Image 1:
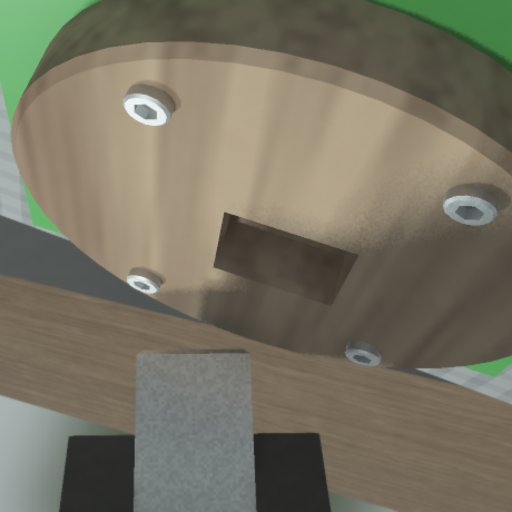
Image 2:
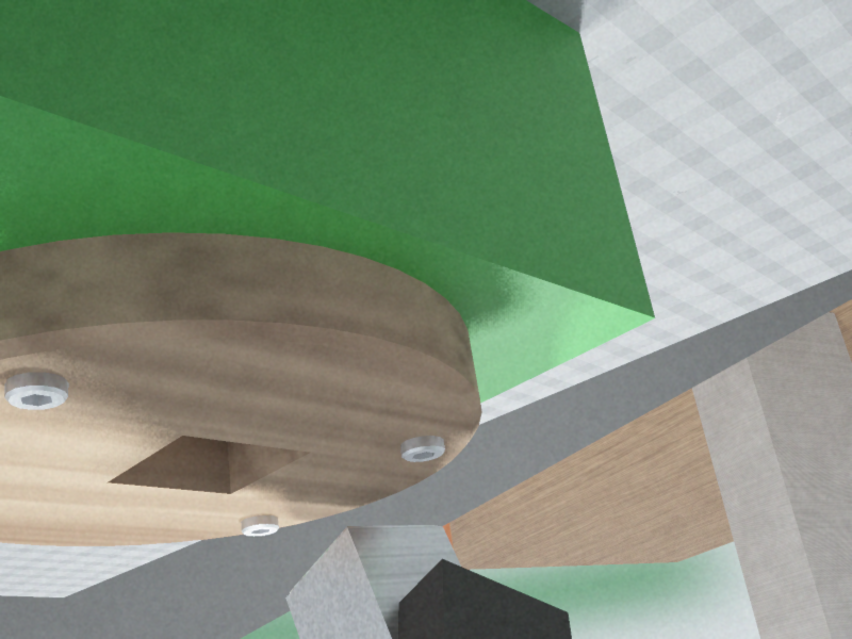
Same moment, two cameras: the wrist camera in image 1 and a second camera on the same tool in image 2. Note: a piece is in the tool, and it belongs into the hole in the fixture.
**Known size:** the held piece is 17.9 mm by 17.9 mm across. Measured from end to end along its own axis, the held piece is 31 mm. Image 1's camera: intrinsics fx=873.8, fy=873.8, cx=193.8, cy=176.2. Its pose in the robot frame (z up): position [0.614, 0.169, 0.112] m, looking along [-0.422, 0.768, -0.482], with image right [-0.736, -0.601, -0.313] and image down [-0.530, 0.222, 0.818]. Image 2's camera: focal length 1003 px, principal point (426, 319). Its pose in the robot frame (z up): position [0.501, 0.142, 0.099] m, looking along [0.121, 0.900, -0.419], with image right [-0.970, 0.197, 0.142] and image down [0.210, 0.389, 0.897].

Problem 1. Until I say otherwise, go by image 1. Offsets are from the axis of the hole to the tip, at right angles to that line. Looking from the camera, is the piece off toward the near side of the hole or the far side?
Far side
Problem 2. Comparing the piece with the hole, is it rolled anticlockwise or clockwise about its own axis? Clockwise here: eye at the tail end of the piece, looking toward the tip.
anticlockwise
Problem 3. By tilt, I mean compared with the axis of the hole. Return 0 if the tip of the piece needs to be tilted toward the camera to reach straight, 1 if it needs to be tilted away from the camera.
1
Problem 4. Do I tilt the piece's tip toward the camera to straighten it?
No.
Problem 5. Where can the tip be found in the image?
(193, 362)
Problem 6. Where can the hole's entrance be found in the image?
(280, 261)
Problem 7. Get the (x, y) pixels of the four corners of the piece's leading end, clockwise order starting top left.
(143, 350), (243, 348), (238, 374), (148, 375)
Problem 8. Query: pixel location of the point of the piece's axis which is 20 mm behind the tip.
(194, 488)
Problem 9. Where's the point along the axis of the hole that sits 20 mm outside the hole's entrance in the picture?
(239, 395)
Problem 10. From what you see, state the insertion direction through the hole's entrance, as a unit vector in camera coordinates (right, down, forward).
[0.31, -0.82, 0.48]
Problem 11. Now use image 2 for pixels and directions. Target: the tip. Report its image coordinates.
(362, 556)
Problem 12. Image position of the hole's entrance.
(208, 467)
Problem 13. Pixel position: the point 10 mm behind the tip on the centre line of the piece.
(387, 616)
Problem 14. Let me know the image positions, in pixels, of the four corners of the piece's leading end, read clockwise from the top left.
(347, 526), (431, 524), (376, 583), (292, 588)
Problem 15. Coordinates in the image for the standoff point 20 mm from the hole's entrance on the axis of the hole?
(217, 629)
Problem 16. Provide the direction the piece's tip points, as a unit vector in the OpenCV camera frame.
[-0.38, -0.73, 0.57]
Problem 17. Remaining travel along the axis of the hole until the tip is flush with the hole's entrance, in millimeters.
8.0 mm
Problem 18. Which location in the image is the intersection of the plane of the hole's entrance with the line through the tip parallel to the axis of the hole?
(356, 503)
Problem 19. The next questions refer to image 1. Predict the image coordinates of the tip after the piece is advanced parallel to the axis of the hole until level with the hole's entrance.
(207, 319)
